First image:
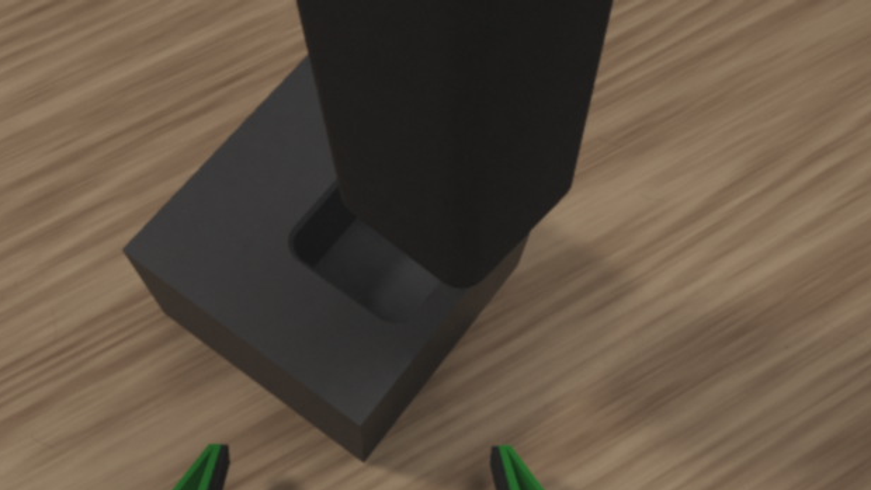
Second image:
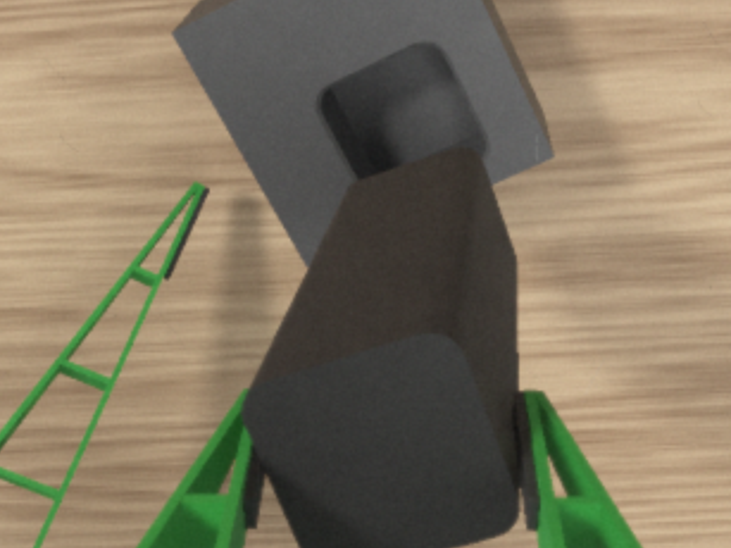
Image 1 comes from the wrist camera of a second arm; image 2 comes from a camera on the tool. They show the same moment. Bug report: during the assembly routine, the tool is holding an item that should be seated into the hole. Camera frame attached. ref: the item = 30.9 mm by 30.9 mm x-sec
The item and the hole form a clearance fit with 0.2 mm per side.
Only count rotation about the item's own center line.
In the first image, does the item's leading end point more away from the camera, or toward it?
away
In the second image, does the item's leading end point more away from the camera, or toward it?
away
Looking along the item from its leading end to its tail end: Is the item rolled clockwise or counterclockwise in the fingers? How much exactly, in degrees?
20.4° clockwise
